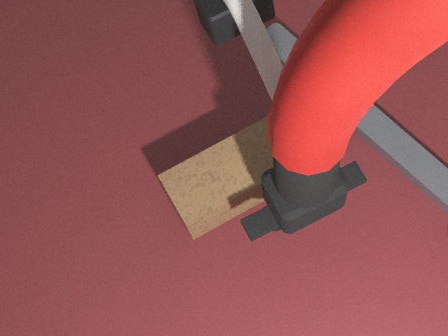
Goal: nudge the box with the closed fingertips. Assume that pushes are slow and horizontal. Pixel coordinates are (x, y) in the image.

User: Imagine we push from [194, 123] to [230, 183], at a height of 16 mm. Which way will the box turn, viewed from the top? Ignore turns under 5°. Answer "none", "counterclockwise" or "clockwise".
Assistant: none
